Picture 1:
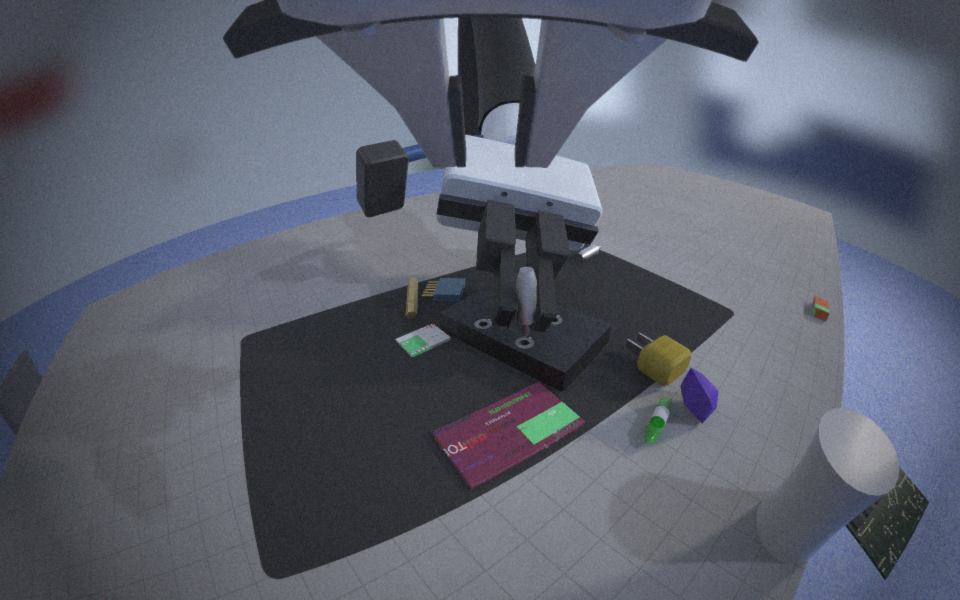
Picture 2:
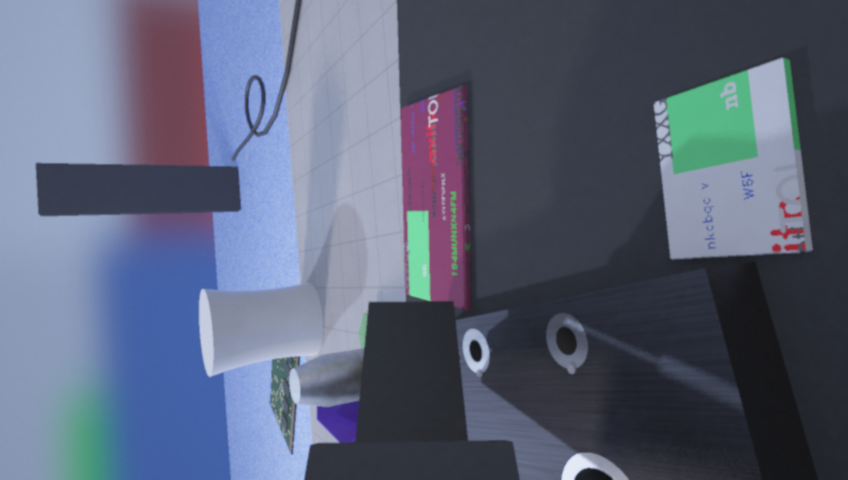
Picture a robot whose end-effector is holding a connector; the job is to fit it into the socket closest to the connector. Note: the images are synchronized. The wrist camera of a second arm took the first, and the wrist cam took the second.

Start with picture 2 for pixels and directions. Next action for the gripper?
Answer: It's lined up and straight, so push it straight in.
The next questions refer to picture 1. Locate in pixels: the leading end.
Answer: (525, 334)
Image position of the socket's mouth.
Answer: (524, 342)
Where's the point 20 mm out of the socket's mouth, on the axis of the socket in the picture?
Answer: (525, 315)
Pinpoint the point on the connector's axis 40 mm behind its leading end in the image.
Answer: (526, 275)
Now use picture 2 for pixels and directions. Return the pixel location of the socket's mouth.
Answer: (475, 350)
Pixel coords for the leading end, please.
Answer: (456, 356)
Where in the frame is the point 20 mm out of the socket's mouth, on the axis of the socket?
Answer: (411, 363)
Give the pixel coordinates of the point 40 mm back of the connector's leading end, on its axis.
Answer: (310, 383)
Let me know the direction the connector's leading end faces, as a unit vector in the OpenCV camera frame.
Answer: [0.86, -0.04, 0.52]
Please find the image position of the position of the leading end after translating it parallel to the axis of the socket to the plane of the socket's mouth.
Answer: (475, 352)
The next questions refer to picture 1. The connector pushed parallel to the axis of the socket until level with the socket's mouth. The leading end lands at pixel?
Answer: (525, 342)
